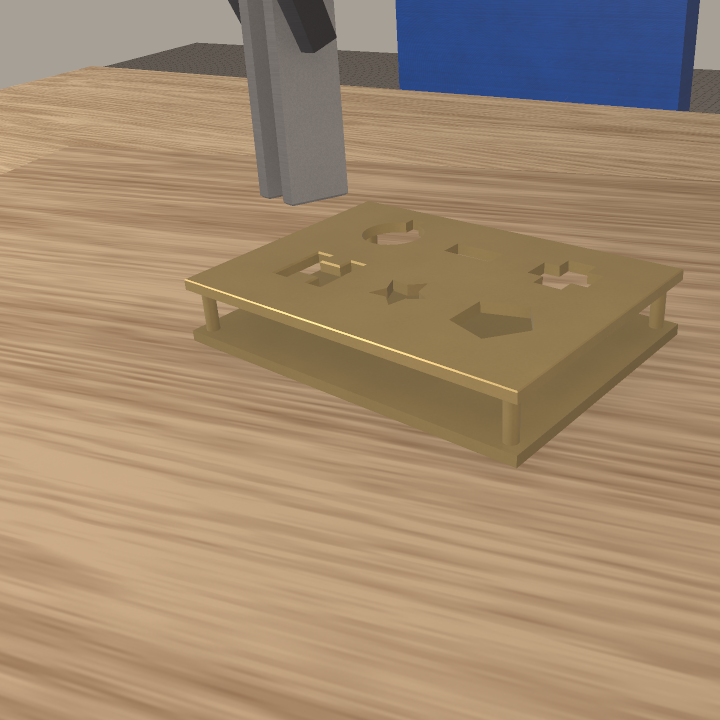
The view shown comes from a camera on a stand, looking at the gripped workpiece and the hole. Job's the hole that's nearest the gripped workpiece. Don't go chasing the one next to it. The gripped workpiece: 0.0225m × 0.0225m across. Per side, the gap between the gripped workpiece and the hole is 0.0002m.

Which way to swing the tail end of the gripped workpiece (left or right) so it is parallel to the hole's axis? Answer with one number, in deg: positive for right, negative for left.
0
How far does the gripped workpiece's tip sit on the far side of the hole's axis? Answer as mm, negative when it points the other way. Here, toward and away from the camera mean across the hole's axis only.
3.4
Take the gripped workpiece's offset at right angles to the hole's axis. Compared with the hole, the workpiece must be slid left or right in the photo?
Right
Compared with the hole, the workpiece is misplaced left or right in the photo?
Left
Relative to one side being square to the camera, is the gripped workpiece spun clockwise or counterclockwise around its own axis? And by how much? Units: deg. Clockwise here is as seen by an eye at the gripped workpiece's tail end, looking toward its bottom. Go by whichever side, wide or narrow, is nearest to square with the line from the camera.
Counterclockwise, 30°
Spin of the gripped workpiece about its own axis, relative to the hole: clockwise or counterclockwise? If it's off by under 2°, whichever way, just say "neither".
Clockwise
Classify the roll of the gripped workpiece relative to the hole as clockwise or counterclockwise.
Clockwise
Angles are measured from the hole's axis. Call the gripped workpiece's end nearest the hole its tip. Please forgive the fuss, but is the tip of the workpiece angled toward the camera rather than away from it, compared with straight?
Yes
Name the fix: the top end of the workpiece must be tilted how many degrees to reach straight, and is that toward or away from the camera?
6 degrees toward the camera
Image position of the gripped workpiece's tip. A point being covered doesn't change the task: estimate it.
[304, 196]
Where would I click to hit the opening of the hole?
[319, 268]
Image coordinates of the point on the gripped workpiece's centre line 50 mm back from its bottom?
[289, 46]
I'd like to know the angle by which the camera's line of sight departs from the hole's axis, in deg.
68°
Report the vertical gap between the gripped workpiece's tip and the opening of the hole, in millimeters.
26.1 mm
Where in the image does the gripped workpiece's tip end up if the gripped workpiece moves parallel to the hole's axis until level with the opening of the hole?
[310, 265]
